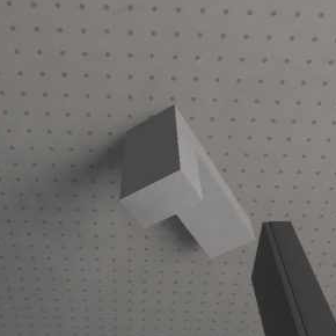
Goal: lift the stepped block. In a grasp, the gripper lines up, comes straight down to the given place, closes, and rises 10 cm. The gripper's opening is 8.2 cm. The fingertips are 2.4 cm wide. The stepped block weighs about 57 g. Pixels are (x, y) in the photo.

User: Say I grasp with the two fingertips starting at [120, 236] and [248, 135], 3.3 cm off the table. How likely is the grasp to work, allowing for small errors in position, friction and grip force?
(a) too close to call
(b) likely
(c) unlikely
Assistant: b
